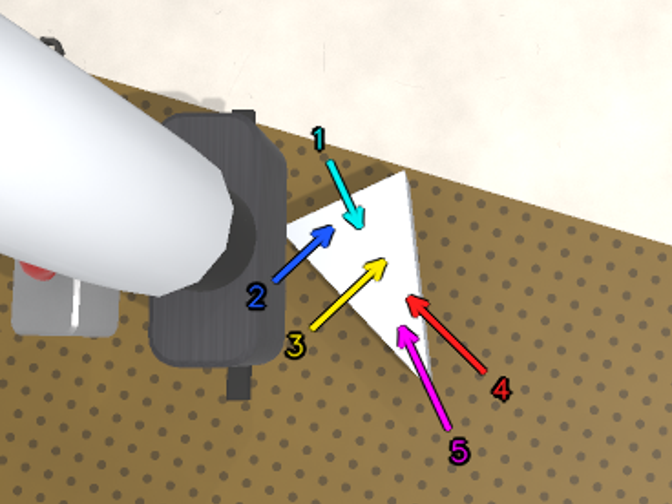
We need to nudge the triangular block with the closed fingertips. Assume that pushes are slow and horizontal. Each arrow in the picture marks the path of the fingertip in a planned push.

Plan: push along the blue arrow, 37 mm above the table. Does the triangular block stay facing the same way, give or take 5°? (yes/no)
no
